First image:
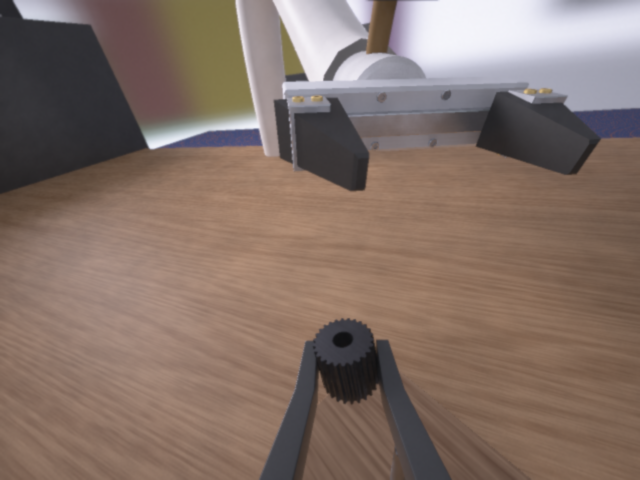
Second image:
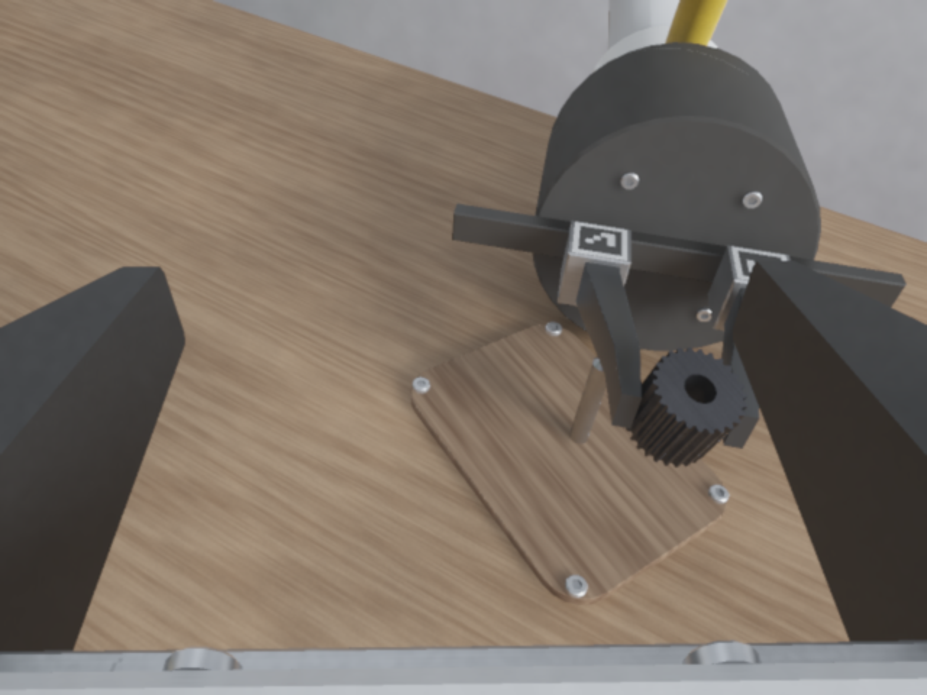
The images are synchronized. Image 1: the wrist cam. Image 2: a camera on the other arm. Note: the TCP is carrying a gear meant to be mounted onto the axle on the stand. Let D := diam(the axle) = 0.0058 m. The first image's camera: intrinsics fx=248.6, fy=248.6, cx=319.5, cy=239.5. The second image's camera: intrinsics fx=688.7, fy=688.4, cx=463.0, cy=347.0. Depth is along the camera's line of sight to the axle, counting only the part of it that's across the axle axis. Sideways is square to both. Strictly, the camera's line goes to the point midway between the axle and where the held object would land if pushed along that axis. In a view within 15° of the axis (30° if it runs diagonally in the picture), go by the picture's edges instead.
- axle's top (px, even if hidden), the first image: [404, 447]
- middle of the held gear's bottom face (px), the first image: [350, 376]
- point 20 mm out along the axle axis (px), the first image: [410, 420]
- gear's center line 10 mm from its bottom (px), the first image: [346, 357]
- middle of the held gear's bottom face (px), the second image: [667, 425]
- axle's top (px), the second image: [604, 360]
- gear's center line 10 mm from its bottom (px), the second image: [684, 406]
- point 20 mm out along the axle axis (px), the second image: [623, 305]
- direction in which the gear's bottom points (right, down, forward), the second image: [-0.15, 0.53, 0.83]
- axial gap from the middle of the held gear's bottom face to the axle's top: 2.7 mm
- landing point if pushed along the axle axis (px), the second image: [663, 432]
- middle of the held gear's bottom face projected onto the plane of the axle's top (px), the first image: [350, 379]
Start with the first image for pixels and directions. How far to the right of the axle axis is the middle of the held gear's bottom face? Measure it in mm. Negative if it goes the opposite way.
-18.6
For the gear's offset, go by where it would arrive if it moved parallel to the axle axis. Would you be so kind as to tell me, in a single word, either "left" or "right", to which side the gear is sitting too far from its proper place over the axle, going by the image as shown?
left
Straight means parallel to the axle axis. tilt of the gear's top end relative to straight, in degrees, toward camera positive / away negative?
-10°
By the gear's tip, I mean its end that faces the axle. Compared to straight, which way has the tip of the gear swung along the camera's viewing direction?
Toward the camera
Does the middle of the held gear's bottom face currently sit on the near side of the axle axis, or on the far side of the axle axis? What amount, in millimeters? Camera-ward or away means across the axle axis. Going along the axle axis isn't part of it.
18.1 mm to the far side
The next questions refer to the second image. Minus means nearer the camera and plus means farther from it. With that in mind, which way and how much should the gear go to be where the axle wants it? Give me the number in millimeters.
+16.0 mm
